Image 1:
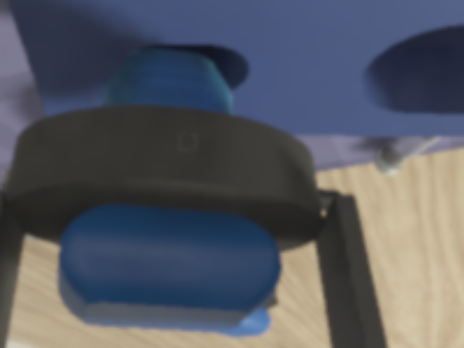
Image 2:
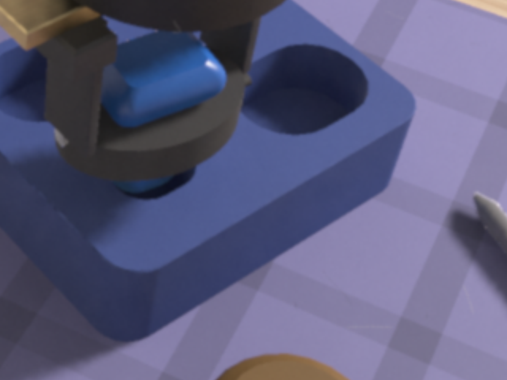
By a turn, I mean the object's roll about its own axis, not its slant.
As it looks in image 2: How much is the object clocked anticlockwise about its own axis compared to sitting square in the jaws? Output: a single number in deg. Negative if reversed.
-10
